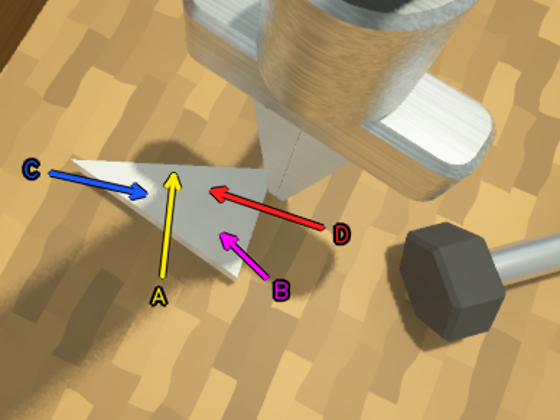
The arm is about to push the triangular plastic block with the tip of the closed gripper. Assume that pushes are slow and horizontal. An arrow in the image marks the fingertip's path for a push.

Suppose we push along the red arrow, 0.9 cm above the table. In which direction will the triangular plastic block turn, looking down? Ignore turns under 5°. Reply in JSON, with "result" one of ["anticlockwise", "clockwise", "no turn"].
{"result": "anticlockwise"}
